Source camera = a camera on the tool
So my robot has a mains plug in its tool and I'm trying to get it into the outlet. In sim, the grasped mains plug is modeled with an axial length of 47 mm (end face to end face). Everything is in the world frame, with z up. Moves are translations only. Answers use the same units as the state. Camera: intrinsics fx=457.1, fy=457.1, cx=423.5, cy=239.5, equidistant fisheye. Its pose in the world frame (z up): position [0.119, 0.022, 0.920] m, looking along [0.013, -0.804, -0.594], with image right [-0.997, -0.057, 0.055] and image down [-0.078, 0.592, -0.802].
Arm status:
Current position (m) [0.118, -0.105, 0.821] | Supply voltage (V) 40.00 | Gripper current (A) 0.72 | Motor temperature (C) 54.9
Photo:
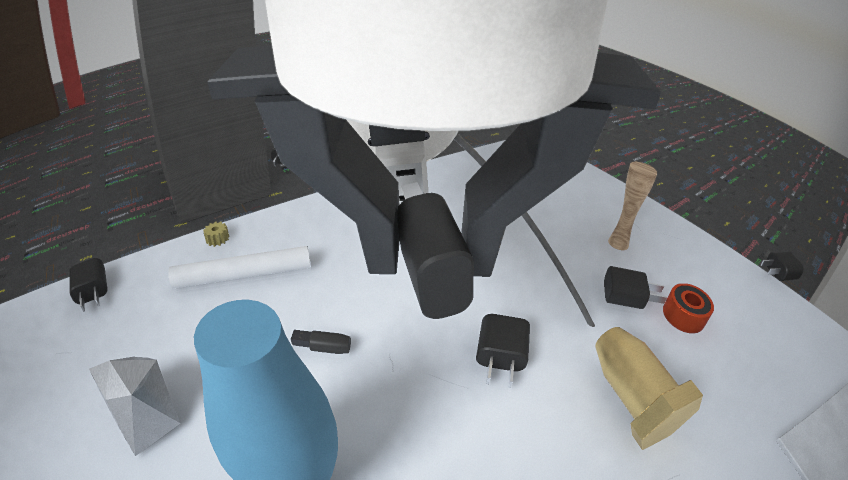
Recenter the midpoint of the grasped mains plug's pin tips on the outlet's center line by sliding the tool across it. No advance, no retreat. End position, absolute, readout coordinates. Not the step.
[0.119, -0.105, 0.819]
